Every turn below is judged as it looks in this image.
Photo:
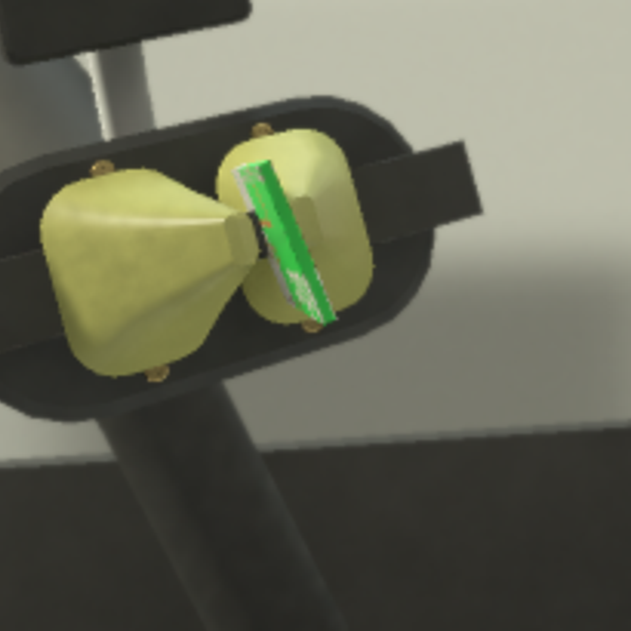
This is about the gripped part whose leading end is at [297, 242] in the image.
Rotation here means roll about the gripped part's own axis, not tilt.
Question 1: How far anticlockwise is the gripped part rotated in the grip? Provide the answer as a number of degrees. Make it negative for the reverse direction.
9
